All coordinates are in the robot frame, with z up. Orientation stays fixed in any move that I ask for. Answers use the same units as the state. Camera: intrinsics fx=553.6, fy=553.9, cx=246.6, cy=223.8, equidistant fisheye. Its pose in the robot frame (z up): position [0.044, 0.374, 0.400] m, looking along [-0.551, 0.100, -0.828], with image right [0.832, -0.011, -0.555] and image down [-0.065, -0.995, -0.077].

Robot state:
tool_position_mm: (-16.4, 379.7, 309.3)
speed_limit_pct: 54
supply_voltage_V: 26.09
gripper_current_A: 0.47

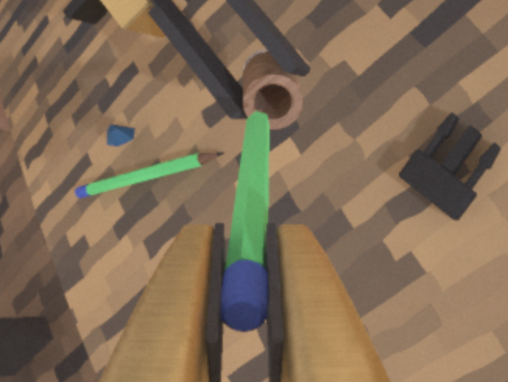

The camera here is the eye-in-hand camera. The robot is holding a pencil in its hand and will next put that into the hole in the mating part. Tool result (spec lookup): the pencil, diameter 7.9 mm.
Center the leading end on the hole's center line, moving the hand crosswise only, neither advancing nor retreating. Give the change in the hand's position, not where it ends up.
(4.3, -0.5, -3.4)
